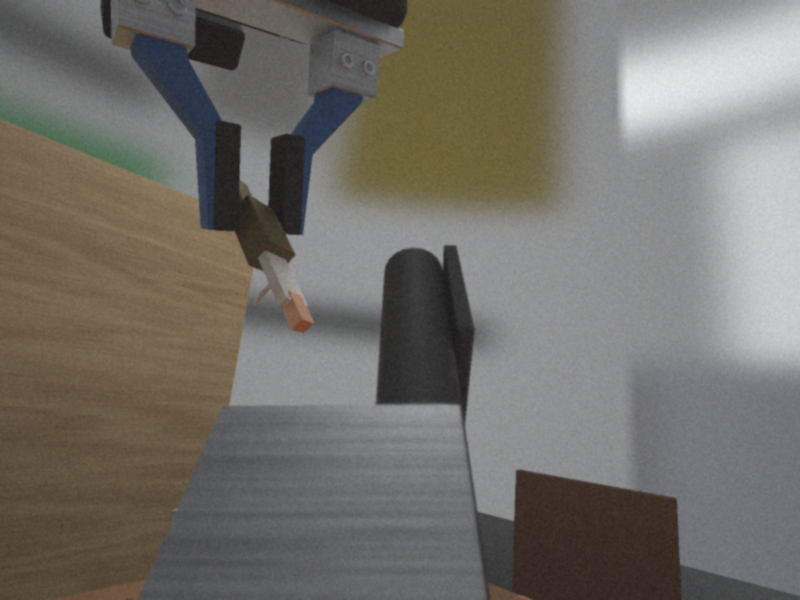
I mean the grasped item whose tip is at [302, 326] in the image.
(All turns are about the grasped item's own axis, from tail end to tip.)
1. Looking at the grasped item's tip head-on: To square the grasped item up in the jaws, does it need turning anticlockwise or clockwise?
Anticlockwise
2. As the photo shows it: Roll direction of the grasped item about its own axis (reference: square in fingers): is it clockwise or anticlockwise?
Clockwise
